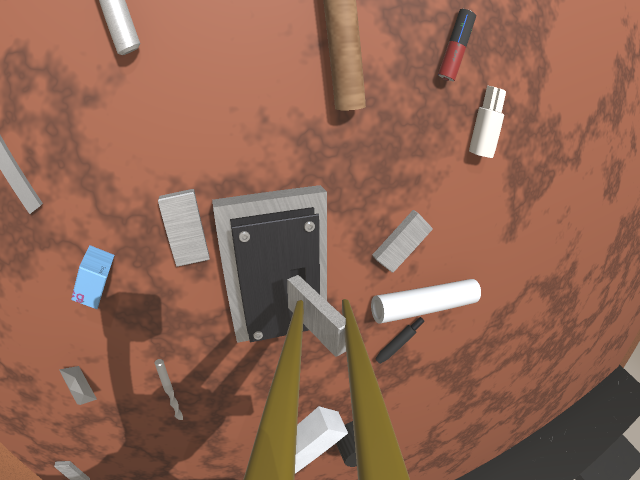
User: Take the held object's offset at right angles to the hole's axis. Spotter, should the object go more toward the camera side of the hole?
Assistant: No

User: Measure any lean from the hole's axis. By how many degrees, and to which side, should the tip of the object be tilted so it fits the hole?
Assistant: 16° to the right

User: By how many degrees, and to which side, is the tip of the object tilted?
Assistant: 16° to the left

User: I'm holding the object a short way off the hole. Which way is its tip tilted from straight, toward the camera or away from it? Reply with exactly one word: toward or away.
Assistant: toward

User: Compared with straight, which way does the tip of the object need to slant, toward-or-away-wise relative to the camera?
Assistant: Away from the camera

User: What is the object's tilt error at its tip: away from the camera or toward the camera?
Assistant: The tip is off by 11° toward the camera.

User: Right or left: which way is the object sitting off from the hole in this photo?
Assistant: left

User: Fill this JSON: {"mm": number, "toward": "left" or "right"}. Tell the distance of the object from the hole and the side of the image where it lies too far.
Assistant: {"mm": 4, "toward": "left"}

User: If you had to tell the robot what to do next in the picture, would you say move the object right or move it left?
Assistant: I'd say move it right.
